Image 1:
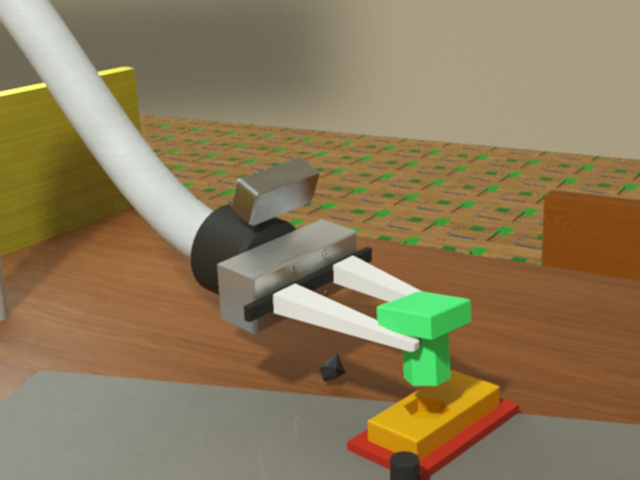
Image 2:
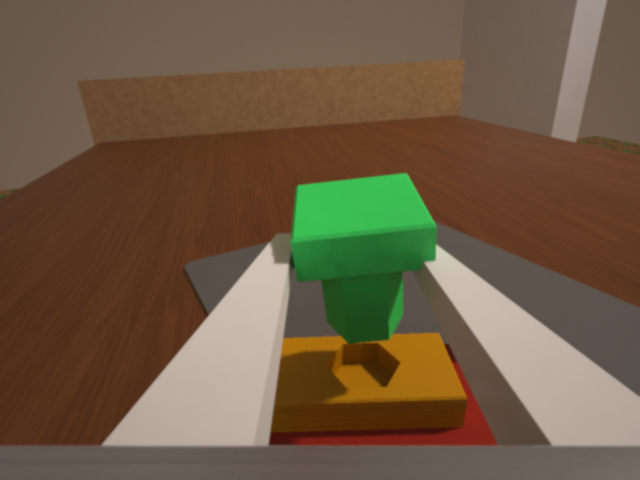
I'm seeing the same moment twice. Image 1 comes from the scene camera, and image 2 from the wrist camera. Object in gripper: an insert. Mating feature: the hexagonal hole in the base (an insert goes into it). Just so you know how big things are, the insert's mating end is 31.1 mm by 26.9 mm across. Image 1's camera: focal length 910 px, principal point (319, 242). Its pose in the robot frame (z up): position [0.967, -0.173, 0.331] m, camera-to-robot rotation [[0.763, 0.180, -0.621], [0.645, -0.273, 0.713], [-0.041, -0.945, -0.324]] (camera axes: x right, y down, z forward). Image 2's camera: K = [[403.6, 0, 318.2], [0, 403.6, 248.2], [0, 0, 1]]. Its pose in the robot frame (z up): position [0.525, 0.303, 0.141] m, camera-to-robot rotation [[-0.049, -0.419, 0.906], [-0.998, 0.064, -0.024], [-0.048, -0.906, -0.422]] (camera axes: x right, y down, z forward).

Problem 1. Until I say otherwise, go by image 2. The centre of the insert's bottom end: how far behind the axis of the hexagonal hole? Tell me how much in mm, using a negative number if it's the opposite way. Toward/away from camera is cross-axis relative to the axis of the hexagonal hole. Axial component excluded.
0.7
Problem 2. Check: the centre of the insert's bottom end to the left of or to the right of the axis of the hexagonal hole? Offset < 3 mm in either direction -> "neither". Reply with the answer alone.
neither
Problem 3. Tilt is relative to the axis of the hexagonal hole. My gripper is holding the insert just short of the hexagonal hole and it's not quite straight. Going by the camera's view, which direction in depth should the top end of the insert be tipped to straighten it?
Away from the camera
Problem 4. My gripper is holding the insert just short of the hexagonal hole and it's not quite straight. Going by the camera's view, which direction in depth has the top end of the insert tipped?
Toward the camera
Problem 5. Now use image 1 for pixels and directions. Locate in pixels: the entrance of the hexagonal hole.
(427, 407)
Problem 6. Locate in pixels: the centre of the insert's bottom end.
(427, 378)
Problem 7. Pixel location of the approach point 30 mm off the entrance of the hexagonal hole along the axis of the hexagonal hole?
(427, 367)
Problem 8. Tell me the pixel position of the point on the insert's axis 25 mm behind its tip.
(425, 342)
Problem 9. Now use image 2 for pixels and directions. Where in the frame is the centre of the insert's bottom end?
(364, 318)
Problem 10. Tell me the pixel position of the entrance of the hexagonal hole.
(363, 363)
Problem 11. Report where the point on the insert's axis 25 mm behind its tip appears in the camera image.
(361, 267)
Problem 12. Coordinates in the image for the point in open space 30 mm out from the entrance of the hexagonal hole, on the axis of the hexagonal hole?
(363, 304)
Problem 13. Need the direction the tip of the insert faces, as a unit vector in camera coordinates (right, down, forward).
[0.12, 0.85, 0.51]
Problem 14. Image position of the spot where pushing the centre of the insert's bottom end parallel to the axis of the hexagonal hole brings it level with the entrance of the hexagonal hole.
(364, 362)
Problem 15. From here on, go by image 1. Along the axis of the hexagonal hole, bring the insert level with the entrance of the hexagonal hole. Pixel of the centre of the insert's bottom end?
(427, 408)
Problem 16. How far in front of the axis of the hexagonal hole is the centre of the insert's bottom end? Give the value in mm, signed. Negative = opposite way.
0.9
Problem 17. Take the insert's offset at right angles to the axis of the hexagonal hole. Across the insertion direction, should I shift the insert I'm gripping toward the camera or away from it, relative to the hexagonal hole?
I should shift it away from the camera.
